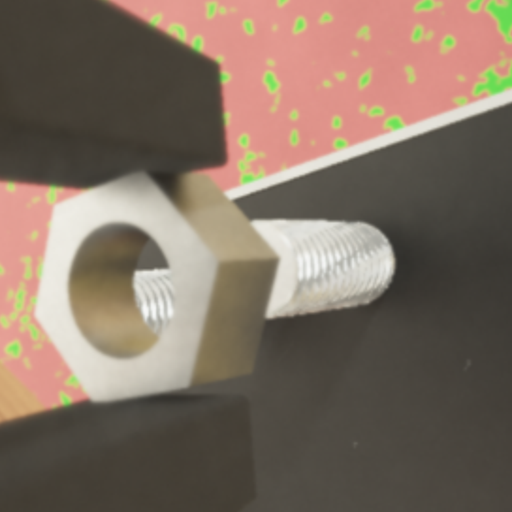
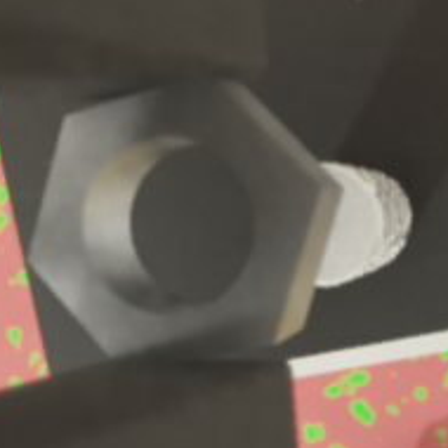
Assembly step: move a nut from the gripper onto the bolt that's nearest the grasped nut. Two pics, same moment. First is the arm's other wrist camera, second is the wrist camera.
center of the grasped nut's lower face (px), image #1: [184, 284]
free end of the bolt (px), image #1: [253, 270]
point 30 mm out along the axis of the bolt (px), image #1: [83, 282]
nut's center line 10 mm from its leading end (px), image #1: [118, 290]
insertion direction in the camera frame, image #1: [0.72, -0.06, 0.69]
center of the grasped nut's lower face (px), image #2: [204, 223]
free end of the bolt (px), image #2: [318, 224]
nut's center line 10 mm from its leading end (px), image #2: [166, 226]
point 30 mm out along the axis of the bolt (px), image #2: [243, 235]
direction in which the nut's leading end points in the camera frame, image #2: [0.42, -0.03, 0.91]
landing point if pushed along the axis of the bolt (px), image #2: [263, 218]
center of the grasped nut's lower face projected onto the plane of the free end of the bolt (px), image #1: [293, 276]
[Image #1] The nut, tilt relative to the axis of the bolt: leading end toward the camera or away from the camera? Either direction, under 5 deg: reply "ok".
ok
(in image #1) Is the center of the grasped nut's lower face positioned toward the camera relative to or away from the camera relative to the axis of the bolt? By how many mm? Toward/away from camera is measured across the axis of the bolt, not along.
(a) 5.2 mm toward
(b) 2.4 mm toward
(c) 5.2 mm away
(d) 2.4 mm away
a
